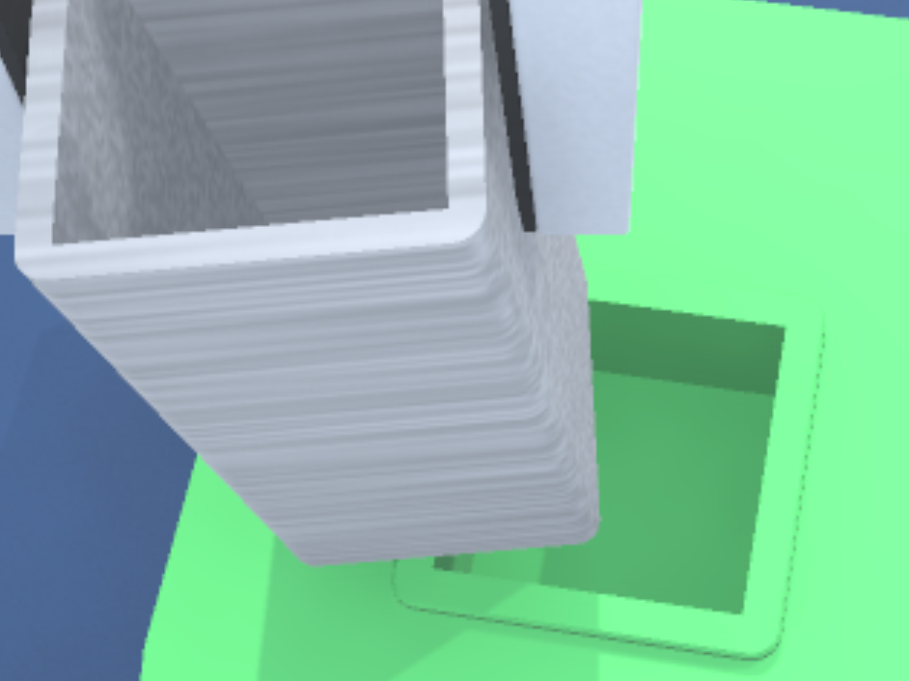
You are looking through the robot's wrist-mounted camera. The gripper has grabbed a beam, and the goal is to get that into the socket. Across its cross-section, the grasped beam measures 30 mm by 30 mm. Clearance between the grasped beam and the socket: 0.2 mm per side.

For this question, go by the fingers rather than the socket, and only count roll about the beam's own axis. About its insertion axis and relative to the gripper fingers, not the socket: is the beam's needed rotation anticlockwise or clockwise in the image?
clockwise
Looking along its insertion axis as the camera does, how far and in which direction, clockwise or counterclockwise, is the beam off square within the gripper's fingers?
It's 4° counterclockwise off square in the fingers.
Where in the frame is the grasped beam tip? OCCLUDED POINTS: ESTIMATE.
(444, 410)
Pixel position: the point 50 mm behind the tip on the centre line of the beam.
(320, 179)
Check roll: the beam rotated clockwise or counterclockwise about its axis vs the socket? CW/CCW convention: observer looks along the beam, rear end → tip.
counterclockwise
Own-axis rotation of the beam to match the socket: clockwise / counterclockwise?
clockwise
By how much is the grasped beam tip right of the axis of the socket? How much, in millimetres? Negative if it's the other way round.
-15.1
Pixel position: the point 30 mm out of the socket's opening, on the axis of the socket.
(592, 325)
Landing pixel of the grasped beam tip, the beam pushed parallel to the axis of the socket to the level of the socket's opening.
(445, 413)
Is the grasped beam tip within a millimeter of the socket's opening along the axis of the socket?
yes
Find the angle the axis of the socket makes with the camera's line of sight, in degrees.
20°
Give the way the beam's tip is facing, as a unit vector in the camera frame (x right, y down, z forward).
[0.06, 0.37, 0.93]
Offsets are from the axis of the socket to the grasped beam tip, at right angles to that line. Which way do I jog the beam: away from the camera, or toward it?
toward
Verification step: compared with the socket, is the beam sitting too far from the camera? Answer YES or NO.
YES
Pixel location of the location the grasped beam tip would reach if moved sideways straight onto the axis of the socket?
(613, 441)
